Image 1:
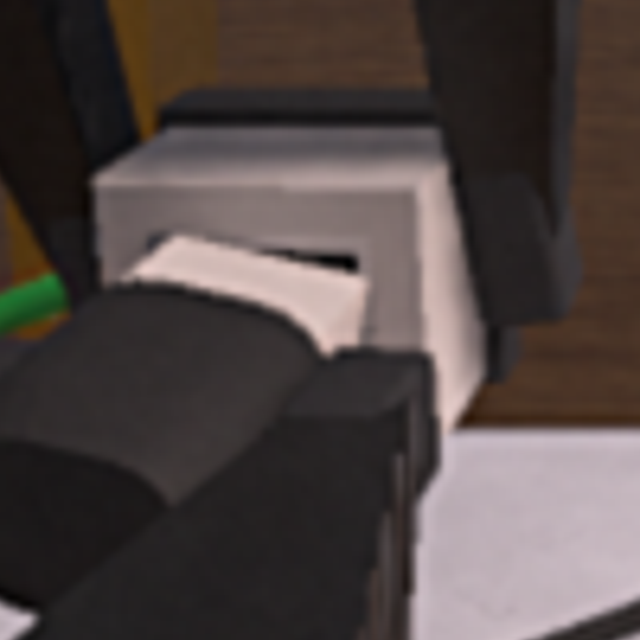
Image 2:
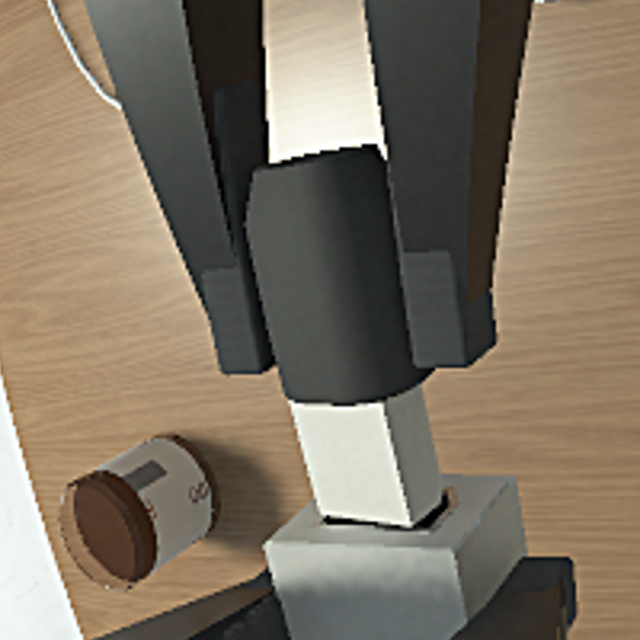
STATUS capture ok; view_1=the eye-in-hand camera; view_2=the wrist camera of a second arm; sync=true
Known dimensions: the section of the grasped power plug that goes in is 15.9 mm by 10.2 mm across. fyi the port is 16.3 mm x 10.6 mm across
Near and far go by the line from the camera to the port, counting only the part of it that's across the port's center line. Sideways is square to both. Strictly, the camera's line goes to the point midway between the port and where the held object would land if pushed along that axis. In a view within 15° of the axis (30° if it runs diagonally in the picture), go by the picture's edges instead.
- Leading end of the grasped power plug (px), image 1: [263, 317]
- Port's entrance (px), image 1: [262, 315]
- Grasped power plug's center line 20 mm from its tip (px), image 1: [186, 400]
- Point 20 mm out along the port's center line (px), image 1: [176, 405]
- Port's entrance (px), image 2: [391, 507]
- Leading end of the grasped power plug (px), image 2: [388, 503]
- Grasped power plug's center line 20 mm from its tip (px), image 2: [353, 357]
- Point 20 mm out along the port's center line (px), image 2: [364, 359]
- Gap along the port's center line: 0.6 mm
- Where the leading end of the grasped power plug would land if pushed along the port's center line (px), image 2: [389, 507]
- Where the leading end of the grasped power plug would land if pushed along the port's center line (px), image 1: [265, 314]
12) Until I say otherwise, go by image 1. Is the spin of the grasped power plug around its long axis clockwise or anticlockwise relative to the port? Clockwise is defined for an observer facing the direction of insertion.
Clockwise
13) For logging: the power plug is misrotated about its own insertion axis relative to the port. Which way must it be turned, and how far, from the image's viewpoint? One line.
counterclockwise 12.6 degrees
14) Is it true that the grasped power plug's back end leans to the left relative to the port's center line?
No
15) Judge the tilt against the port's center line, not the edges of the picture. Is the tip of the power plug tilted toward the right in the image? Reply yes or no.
no
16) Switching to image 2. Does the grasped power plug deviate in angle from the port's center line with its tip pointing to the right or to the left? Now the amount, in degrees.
2.9 degrees right
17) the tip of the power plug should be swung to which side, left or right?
left
